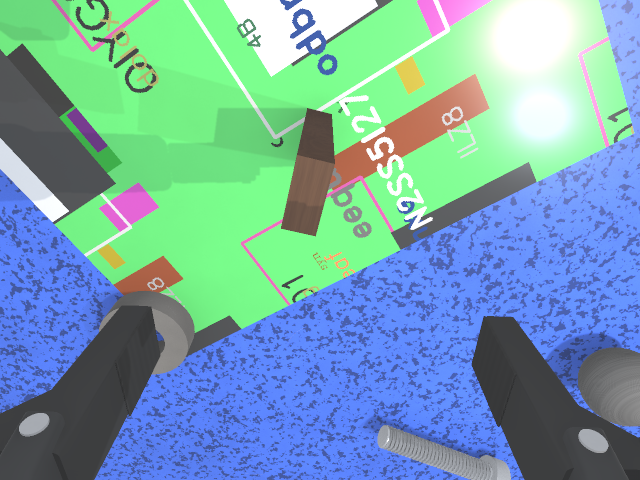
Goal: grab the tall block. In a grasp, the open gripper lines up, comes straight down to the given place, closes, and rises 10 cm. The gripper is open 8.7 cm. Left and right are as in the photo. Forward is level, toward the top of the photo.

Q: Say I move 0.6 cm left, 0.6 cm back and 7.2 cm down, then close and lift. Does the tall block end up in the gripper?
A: No
